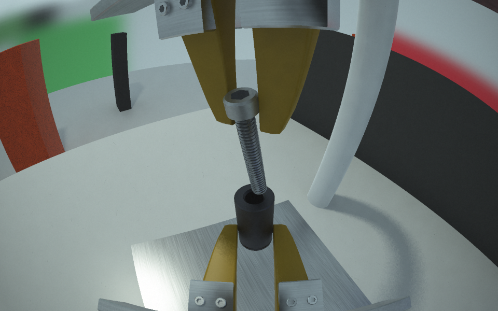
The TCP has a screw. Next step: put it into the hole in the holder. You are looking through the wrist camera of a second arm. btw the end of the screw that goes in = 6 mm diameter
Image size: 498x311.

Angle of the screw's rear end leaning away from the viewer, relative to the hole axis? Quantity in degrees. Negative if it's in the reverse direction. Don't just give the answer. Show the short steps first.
If it were straight, the screw would be seen about 47° from end-on
It's seen about 35° from end-on
Its rear end leans 47 - 35 = 12° toward the viewer, so its leading end points away from the viewer
So: -12
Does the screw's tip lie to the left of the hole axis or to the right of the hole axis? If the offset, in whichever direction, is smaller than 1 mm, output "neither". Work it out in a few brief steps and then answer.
Leading end at [259, 188], hole at [254, 196]
Gap along the axis ≈ 2.5 mm
Pushed straight in, it lands at [259, 193]
Its miss has a component of 5.3 px to the right
Scale that way ≈ 2.5 px/mm
Offset = 5.3 / 2.5 = 2.1 mm
So: right
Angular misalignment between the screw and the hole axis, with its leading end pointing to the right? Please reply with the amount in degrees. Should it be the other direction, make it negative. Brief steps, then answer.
Leading end at [259, 188]
30 mm back along its center line: [247, 130]
If it were straight, that would be at [258, 118]
The difference has a component of 11.2 px to the left
At about 3.3 px/mm, that's 11.2 / 3.3 = 3.4 mm
Its rear end leans asin(3.4 / 30) = 7° that way, so its leading end points to the right
So: 7
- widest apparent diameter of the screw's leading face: 14 px
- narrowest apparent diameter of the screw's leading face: 12 px
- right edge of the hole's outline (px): [263, 196]
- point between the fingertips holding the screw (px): [248, 125]
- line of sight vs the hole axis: 45°
